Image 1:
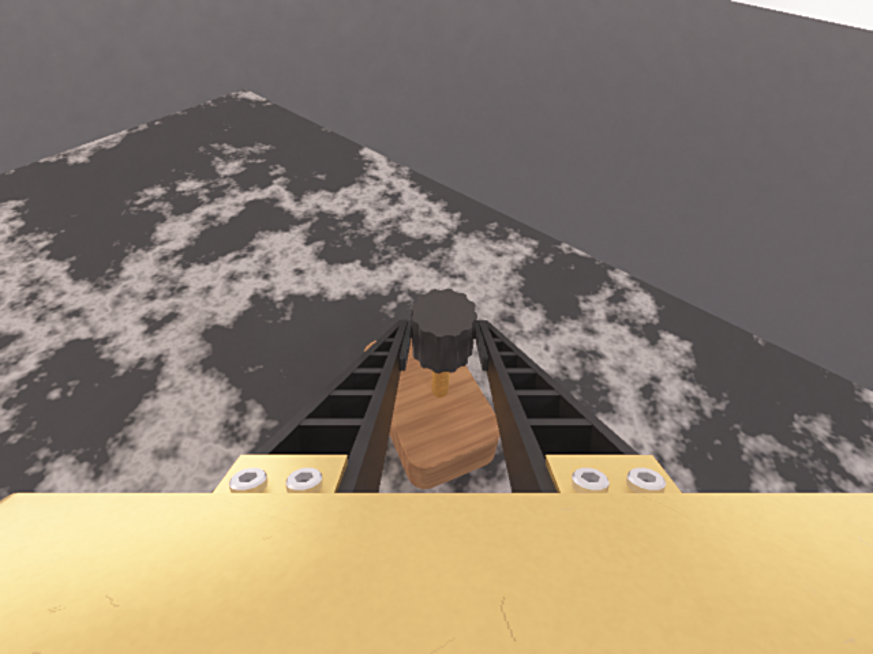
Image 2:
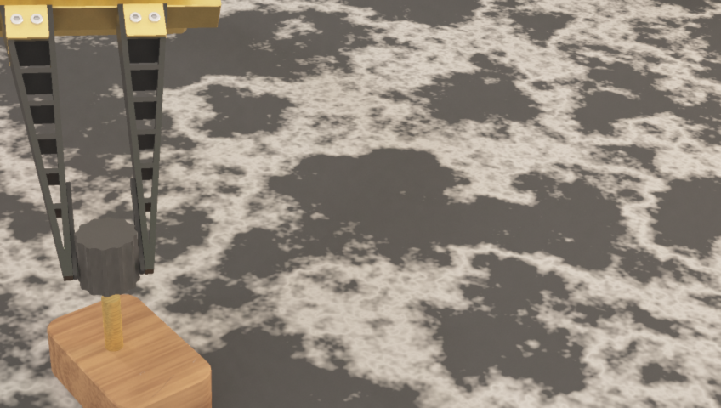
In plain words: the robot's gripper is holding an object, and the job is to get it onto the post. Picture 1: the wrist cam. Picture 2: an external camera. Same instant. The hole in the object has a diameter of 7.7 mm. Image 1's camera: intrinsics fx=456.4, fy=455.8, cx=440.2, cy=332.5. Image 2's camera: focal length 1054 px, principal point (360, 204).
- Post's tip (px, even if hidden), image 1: (441, 357)
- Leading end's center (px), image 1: (442, 349)
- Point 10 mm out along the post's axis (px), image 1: (442, 342)
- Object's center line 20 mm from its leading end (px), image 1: (444, 314)
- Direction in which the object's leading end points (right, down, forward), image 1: [-0.03, 0.65, 0.76]
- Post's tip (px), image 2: (110, 297)
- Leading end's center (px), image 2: (109, 279)
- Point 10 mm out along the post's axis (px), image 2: (109, 276)
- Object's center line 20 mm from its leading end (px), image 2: (106, 236)
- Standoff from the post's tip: 7.7 mm
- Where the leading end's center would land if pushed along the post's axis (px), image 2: (110, 295)
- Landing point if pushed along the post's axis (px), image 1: (441, 360)

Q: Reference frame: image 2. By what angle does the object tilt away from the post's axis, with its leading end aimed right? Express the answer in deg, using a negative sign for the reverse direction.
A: 0

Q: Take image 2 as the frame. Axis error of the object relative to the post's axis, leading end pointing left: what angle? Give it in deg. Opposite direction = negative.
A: 0
